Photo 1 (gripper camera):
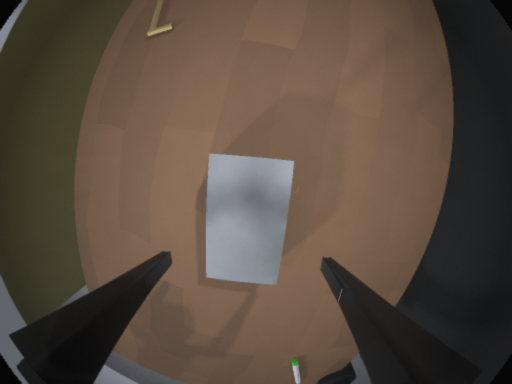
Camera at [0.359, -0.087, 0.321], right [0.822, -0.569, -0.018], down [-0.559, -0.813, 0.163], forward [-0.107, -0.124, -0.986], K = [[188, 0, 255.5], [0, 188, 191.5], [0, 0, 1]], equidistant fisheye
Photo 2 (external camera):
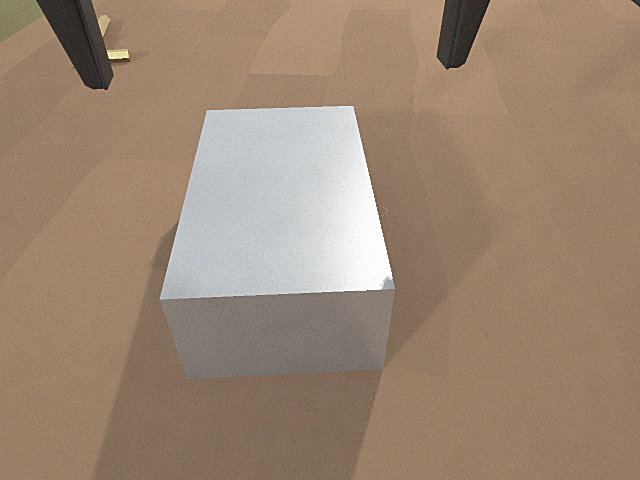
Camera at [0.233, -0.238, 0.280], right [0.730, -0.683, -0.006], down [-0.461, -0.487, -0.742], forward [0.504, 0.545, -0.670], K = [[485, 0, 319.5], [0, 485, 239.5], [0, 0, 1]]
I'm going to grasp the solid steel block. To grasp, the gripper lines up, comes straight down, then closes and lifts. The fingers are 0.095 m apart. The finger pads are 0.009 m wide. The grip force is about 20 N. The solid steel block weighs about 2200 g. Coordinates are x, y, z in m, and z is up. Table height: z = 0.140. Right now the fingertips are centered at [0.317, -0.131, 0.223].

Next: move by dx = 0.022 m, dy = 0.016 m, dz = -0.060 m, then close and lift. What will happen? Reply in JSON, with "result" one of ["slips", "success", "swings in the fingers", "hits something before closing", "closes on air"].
{"result": "swings in the fingers"}

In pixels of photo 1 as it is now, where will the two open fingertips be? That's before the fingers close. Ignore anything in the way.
[205, 199] and [312, 202]

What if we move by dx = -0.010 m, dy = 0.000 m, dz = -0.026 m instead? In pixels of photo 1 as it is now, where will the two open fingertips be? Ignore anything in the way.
[177, 247] and [300, 252]

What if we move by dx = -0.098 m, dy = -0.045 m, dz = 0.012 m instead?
[138, 338] and [238, 359]

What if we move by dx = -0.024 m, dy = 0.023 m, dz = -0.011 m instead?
[139, 239] and [268, 249]

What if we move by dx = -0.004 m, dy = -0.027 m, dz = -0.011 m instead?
[197, 280] and [326, 282]

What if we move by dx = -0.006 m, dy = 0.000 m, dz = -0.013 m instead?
[173, 252] and [308, 258]

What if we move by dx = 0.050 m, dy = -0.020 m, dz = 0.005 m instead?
[252, 249] and [394, 242]

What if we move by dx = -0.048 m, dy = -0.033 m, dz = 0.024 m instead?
[150, 330] and [285, 347]

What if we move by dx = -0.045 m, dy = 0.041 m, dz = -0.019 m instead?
[119, 228] and [228, 239]
